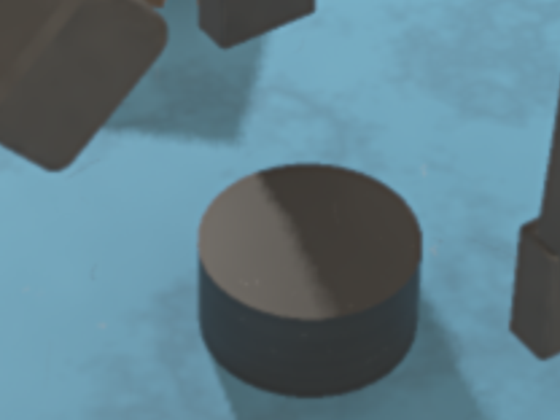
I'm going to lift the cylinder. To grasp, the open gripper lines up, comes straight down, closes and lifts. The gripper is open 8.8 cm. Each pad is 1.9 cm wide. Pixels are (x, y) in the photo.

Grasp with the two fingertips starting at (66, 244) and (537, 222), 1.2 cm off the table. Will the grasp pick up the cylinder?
Yes
